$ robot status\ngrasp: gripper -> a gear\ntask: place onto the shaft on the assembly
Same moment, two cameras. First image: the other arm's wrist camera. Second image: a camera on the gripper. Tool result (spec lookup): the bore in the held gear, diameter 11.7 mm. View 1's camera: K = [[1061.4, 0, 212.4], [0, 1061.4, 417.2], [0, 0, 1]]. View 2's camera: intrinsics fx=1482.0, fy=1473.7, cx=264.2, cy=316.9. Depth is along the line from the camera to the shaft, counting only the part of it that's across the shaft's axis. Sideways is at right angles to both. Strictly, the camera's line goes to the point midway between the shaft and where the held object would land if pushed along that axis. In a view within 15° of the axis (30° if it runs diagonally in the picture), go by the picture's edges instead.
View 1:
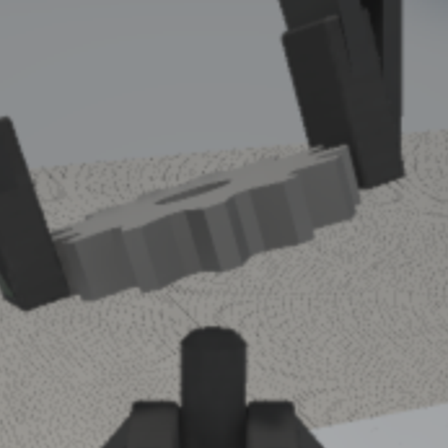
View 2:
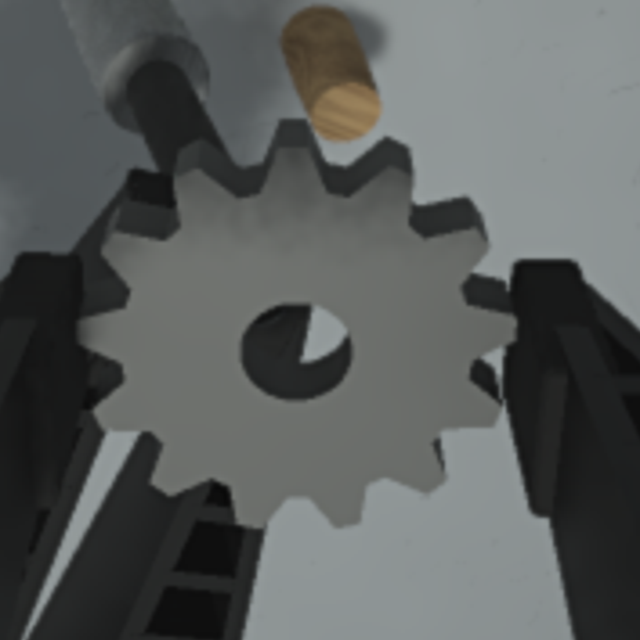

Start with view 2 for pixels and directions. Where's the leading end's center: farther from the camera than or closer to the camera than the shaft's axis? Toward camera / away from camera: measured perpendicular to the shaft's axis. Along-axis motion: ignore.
Closer

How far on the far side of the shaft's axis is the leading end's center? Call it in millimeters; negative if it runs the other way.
-3.8

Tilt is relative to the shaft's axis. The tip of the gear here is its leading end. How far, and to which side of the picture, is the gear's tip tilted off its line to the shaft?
13° to the right

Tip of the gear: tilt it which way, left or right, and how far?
13° to the left

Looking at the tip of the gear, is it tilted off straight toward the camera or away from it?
Away

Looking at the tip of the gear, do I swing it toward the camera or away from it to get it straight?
Toward

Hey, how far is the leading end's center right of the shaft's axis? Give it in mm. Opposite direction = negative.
2.7

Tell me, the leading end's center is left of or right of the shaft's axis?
Right

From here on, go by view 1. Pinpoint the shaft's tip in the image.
[213, 331]

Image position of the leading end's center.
[209, 247]

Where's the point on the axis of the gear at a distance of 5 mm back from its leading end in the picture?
[199, 214]

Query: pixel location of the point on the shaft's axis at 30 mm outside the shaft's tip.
[214, 116]

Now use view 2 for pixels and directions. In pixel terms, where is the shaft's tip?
[260, 299]

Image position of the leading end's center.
[296, 316]

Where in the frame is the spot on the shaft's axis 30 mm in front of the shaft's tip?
[335, 451]

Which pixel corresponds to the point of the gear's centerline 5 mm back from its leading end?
[296, 337]

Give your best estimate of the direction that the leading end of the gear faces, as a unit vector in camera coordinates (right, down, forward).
[0.03, -0.46, 0.89]

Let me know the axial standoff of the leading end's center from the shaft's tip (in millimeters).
11.4 mm

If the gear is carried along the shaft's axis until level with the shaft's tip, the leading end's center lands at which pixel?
[269, 264]

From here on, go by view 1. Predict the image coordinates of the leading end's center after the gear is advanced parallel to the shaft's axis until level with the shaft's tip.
[209, 324]
